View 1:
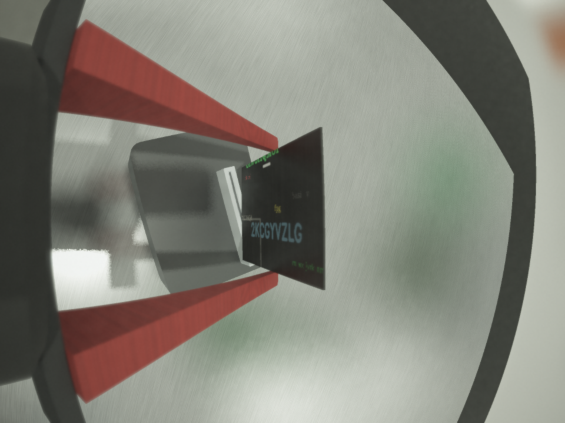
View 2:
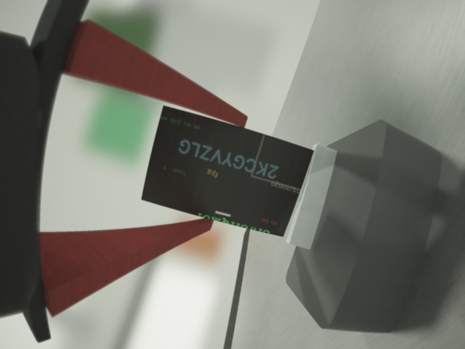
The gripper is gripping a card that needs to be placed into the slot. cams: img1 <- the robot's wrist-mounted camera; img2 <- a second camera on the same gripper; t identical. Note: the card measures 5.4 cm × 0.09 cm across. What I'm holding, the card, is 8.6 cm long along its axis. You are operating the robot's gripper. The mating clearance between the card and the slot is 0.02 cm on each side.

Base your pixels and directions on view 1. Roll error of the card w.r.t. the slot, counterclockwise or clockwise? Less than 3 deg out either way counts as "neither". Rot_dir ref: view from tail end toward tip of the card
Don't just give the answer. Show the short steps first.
Across its tip, its midline runs from [242, 170] to [243, 257]
Matched to the slot, that would run from [230, 171] to [254, 255]
So it's rolled about 16° clockwise
=> clockwise

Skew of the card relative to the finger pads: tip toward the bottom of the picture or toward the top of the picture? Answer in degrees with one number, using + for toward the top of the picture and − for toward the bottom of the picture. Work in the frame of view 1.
-2

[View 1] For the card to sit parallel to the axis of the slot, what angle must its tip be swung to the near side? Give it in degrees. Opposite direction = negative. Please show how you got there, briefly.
If it were straight, the card would be seen about 23° from end-on
It's seen about 18° from end-on
Its tail end leans 23 - 18 = 5° to the near side, so its tip points to the far side
=> 5

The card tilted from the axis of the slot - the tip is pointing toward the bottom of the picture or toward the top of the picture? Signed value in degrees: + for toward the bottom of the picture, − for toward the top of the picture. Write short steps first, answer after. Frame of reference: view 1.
Tip at [242, 213]
50 mm back along its center line: [277, 211]
If it were straight, that would be at [288, 213]
The difference has a component of 2.0 px toward the top of the picture
At about 2.32 px/mm, that's 2.0 / 2.32 = 0.9 mm
Its tail end leans asin(0.9 / 50) = 1° that way, so its tip points toward the bottom of the picture
=> 1

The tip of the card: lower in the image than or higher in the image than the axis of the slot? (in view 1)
higher
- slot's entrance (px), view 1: [241, 217]
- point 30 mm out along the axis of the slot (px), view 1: [265, 217]
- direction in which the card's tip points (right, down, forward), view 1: [-0.43, 0.03, 0.90]
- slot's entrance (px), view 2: [302, 192]
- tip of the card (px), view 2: [298, 195]
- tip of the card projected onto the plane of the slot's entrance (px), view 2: [301, 196]
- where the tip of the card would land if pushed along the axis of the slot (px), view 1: [241, 213]
